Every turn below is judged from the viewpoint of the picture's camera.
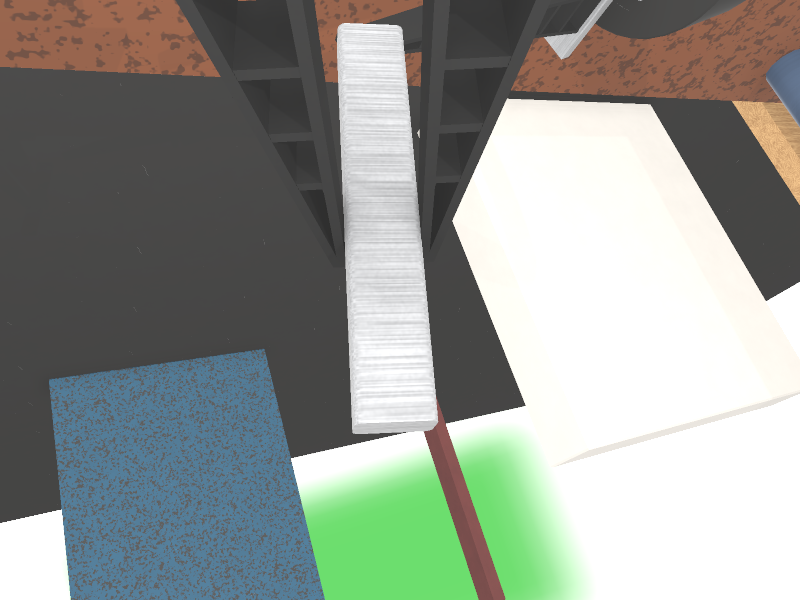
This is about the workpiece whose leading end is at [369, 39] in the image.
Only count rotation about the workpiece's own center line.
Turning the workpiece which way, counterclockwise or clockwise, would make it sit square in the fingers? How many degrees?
Counterclockwise, 7°

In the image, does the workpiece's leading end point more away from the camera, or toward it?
Away
